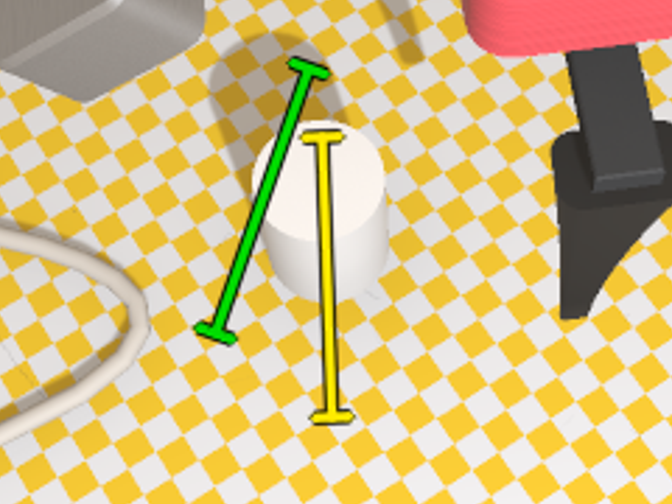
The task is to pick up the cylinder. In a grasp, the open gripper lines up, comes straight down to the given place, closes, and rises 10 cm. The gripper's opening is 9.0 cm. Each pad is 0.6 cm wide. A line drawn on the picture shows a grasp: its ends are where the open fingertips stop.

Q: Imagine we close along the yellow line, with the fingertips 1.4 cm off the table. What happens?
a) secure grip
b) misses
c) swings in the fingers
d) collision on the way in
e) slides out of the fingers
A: a
